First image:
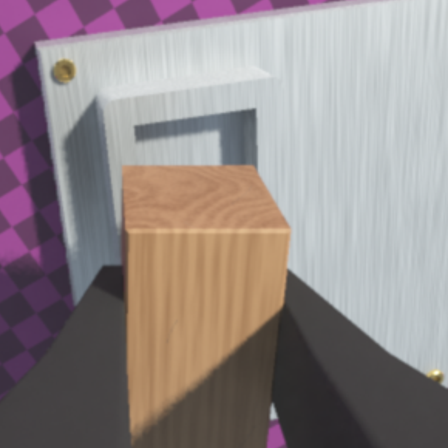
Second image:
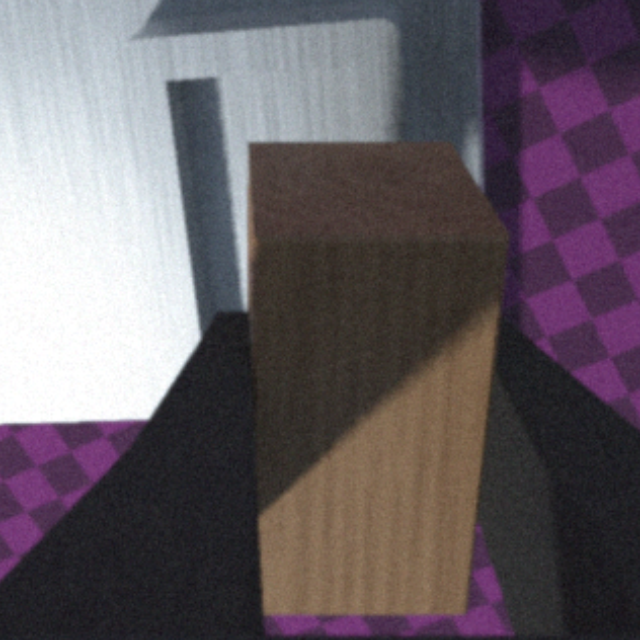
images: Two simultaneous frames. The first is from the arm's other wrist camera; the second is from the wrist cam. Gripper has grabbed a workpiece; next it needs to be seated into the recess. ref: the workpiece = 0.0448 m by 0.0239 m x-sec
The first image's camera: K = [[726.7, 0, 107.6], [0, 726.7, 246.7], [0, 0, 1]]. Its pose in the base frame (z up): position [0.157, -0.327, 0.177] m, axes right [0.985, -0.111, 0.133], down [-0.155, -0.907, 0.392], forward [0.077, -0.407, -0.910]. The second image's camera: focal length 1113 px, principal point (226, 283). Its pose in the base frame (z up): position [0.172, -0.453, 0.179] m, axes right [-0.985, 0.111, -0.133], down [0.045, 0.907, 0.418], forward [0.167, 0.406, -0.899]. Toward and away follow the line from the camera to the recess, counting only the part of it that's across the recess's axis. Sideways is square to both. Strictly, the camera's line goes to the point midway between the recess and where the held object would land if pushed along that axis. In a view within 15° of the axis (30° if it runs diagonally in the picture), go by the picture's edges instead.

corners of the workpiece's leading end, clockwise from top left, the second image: (251, 144), (445, 144), (419, 458), (248, 458)
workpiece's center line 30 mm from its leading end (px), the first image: (200, 359)
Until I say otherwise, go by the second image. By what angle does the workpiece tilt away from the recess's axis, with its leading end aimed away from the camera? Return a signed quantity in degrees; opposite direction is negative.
2
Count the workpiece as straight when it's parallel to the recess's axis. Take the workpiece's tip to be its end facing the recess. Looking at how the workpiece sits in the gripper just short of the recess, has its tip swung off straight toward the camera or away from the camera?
Its tip has swung 2° away from the camera.
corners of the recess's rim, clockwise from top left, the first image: (133, 125), (256, 107), (261, 301), (152, 319)
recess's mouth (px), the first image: (202, 219)
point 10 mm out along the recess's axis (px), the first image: (213, 235)
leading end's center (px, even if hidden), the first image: (182, 274)
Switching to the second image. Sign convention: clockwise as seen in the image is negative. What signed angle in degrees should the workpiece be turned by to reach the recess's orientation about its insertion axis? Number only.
6
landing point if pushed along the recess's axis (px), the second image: (348, 230)
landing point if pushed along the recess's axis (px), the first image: (155, 224)
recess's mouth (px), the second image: (275, 231)
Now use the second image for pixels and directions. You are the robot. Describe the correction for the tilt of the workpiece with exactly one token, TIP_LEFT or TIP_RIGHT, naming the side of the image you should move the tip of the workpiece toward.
TIP_RIGHT
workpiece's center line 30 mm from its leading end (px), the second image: (368, 438)
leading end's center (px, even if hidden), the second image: (341, 311)
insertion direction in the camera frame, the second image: [0.13, -0.42, 0.90]
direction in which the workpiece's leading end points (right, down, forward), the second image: [0.00, -0.41, 0.91]
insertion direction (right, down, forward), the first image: [-0.13, -0.39, 0.91]
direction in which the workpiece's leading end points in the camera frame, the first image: [0.00, -0.41, 0.91]
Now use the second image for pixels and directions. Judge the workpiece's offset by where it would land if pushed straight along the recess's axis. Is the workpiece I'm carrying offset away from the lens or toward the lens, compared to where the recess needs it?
It's offset toward the lens.
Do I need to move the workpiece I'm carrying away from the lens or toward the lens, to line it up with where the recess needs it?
I need to move it away from the lens.
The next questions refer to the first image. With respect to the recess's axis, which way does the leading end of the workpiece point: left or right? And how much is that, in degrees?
right, 7°
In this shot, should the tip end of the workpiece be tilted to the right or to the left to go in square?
It should be tilted to the left.
